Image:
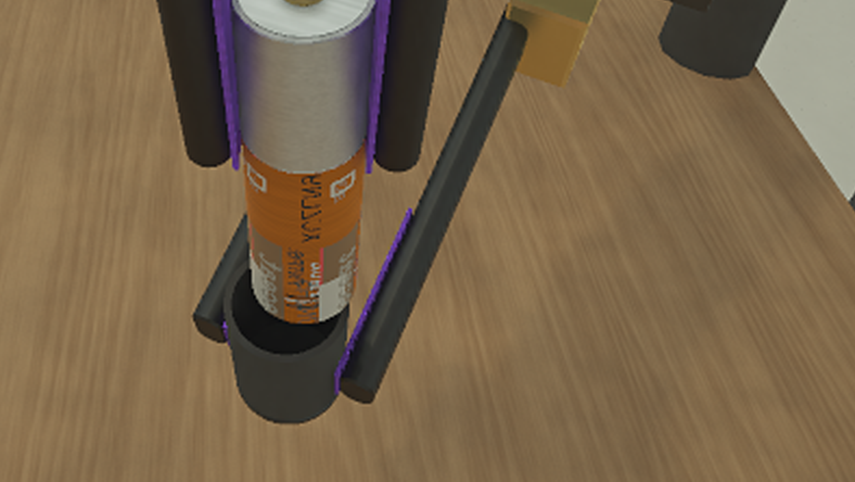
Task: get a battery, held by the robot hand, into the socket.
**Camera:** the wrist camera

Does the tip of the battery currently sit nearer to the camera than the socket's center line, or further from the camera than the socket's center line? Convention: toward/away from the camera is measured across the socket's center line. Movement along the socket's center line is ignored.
Further

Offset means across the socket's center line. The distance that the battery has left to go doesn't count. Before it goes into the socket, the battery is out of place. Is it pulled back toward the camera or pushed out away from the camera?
Pushed out

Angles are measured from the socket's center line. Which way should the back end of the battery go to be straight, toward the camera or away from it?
Toward the camera, by 8°.

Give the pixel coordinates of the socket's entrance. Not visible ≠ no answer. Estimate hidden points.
[286, 303]

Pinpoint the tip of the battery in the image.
[304, 280]

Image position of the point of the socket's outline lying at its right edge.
[341, 301]

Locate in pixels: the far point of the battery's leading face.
[302, 238]

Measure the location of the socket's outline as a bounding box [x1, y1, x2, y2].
[231, 253, 341, 354]

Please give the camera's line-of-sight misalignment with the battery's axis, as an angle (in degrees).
34°

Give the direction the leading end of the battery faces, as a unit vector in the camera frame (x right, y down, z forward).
[-0.01, 0.57, 0.82]

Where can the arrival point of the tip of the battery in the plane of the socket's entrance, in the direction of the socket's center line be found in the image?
[304, 283]

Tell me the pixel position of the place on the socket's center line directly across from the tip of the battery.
[286, 300]
